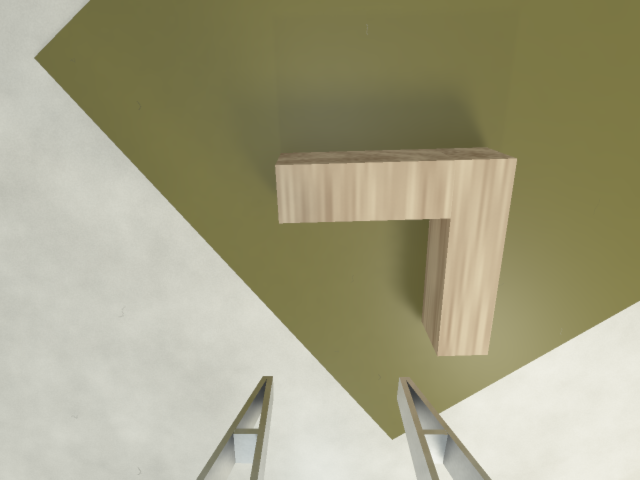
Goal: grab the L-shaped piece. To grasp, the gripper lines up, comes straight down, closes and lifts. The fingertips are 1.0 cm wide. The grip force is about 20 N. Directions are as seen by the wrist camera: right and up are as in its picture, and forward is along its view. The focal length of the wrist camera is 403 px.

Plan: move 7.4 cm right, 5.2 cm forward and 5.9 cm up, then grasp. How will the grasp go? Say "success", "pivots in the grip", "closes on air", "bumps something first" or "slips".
success

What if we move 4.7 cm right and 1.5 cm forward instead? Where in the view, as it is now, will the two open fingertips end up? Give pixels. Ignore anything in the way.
(390, 373) and (503, 374)

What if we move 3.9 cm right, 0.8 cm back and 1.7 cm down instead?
(379, 443) and (510, 443)

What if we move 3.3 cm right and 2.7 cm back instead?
(371, 418) and (522, 419)

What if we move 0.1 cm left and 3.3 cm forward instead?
(279, 360) and (381, 361)

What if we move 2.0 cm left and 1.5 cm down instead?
(218, 427) and (343, 428)

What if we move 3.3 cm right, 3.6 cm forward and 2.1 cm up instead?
(352, 314) and (453, 315)

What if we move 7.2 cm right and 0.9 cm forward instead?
(457, 378) and (574, 379)

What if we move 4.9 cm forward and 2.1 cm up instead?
(284, 308) and (379, 309)
